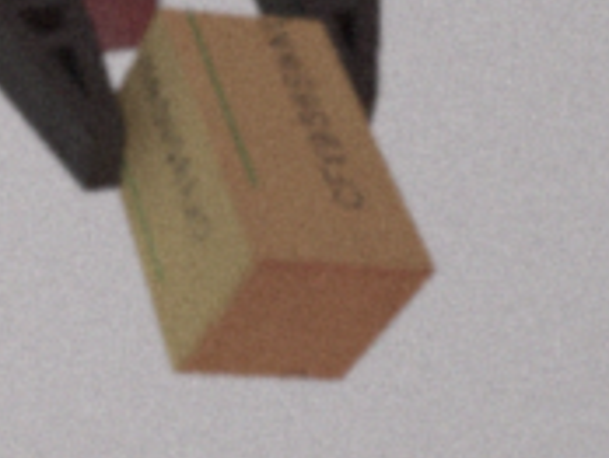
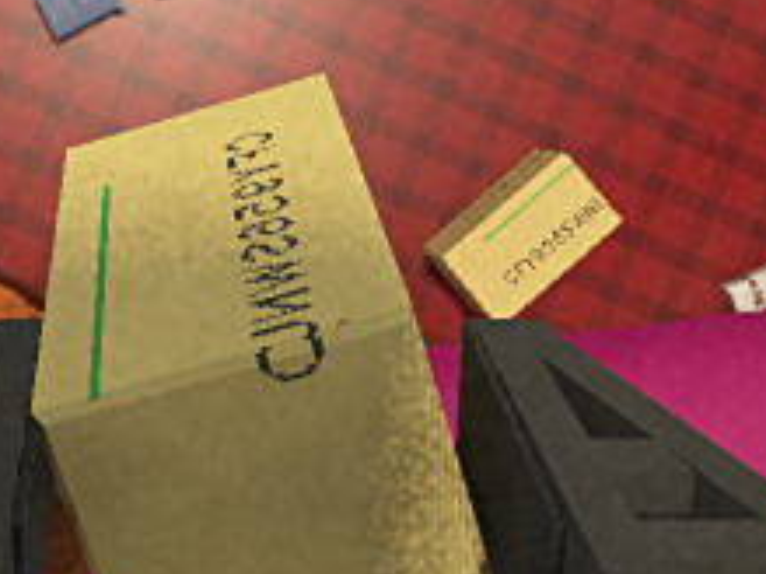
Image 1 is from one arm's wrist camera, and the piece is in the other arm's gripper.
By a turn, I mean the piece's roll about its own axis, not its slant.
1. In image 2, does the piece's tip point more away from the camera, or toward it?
Away
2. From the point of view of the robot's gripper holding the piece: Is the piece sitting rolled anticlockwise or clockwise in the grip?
Anticlockwise
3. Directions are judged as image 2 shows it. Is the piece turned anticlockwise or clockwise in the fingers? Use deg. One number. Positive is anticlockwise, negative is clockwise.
17.6
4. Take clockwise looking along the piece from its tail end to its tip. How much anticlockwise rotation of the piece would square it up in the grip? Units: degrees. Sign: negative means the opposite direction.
-17.6
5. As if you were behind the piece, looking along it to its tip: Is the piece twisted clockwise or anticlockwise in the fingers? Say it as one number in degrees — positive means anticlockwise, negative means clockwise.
17.6
